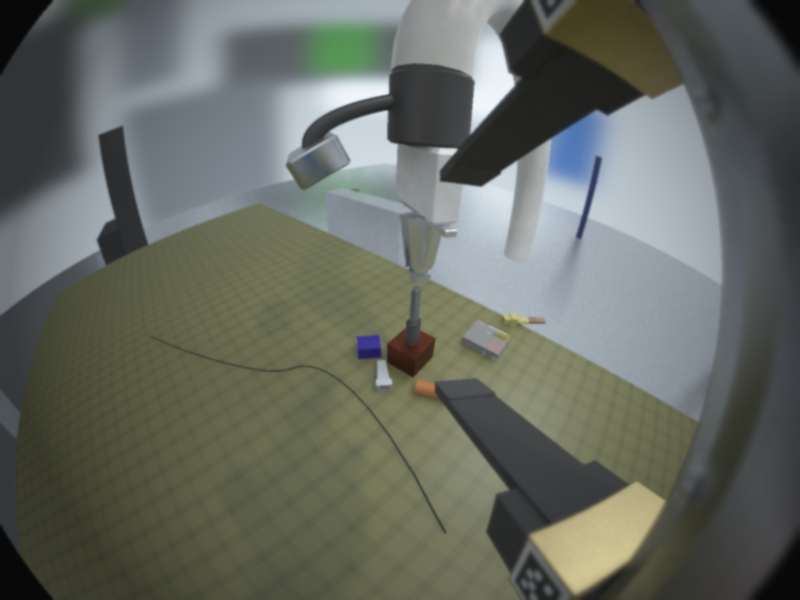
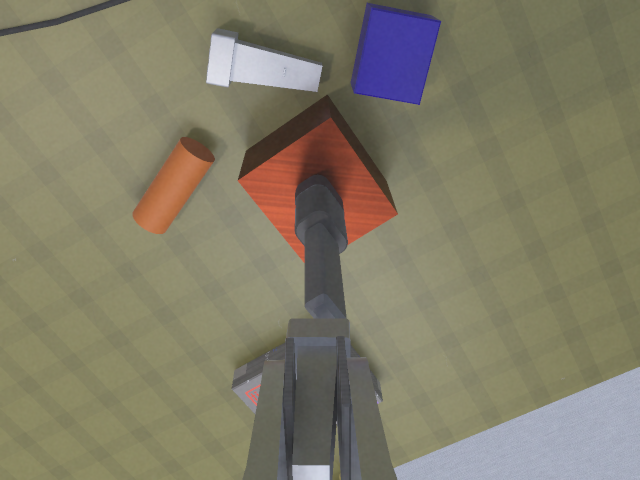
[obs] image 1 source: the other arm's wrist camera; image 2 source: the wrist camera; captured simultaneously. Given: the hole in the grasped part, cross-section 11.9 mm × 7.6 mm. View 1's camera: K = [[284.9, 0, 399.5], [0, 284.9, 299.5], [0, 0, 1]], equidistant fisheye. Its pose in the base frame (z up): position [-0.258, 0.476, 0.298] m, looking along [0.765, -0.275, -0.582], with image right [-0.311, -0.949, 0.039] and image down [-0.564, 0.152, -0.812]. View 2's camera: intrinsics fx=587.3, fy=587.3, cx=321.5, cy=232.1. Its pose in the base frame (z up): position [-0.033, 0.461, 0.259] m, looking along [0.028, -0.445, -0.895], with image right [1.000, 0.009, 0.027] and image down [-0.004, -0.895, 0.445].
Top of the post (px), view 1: [416, 287]
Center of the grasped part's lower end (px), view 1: [419, 278]
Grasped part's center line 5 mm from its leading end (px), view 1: [419, 274]
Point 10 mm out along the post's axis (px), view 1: [417, 279]
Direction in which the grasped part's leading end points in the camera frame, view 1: [0.02, 0.76, 0.65]
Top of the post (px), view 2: [326, 317]
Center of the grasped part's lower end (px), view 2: [319, 351]
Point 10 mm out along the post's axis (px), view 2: [327, 341]
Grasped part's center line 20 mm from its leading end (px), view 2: [316, 406]
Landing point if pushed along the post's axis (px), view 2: [318, 322]
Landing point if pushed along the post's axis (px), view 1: [418, 288]

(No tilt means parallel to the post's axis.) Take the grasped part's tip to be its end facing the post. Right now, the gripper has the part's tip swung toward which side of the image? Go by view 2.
Right

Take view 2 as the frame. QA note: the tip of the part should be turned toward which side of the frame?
Left

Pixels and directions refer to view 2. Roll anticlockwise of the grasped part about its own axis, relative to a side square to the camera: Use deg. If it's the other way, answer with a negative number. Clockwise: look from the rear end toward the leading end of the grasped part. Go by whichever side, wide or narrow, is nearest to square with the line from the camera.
+4.1

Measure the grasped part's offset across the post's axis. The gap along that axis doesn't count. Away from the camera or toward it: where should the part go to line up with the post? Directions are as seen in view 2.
Toward it

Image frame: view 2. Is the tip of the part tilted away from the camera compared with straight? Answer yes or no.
yes

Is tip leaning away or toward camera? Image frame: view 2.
away

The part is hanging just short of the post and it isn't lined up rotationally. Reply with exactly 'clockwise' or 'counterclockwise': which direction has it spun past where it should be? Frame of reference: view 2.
clockwise

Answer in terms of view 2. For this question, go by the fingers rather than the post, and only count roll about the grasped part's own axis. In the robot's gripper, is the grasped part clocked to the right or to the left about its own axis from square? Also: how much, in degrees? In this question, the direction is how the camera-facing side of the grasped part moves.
0.1 degrees right

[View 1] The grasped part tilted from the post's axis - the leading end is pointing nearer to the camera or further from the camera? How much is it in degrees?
4.9 degrees further
